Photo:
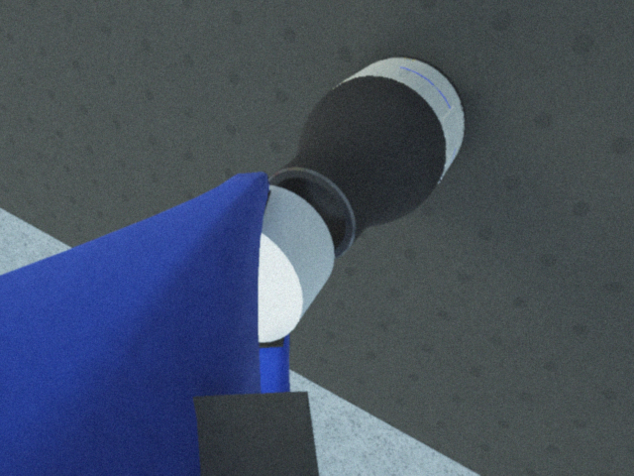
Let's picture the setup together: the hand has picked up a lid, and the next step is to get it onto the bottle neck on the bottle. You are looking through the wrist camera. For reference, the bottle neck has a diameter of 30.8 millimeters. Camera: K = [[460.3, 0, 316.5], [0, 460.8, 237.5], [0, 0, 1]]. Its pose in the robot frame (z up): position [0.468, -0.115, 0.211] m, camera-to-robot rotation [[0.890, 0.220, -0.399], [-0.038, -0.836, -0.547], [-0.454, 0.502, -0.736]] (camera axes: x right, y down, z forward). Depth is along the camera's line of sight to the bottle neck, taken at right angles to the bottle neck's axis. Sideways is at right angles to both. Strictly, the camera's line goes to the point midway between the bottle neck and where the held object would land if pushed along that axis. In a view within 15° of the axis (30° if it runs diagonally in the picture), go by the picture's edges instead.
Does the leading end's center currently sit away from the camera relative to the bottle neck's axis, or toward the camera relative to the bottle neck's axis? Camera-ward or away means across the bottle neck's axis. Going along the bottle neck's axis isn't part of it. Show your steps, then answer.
Leading end at (275, 243), bottle neck at (305, 217)
Gap along the axis ≈ 10.4 mm
Pushed straight on, it lands at (293, 225)
Its miss has a component of 13.8 px away from the camera
Scale that way ≈ 2.52 px/mm
Offset = 13.8 / 2.52 = 5.5 mm
Answer: away
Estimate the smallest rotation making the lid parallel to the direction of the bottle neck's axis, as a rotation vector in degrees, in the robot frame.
[5, -5, 0]
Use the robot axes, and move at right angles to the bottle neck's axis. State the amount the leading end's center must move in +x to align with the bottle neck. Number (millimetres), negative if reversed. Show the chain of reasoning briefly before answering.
Move down in the image ≈ 0.8 mm, along [0.76, -0.65, 0.00]
Move away from the camera ≈ -5.5 mm, along [-0.65, -0.76, 0.00]
x: 0.8 × 0.76 + -5.5 × -0.65 = 4.2 mm
Answer: 4.2
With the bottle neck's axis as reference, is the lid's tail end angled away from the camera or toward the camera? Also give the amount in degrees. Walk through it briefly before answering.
If it were straight, the lid would be seen about 47° from end-on
It's seen about 40° from end-on
Its tail end leans 47 - 40 = 7° toward the camera, so its leading end points away from the camera
Answer: toward, 7°
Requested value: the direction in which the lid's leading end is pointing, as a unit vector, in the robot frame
[-0.08, -0.08, -0.99]
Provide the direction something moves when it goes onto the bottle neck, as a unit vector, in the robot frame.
[0.00, 0.00, -1.00]
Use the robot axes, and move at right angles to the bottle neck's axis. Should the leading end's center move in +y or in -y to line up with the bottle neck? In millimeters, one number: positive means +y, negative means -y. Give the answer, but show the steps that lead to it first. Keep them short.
Move down in the image ≈ 0.8 mm, along [0.76, -0.65, 0.00]
Move away from the camera ≈ -5.5 mm, along [-0.65, -0.76, 0.00]
y: 0.8 × -0.65 + -5.5 × -0.76 = 3.7 mm
Answer: 3.7
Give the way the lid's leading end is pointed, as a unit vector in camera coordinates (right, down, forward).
[0.38, -0.45, 0.81]
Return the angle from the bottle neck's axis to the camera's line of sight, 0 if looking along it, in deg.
42°
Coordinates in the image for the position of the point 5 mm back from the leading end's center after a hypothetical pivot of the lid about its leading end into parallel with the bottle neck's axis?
(266, 253)
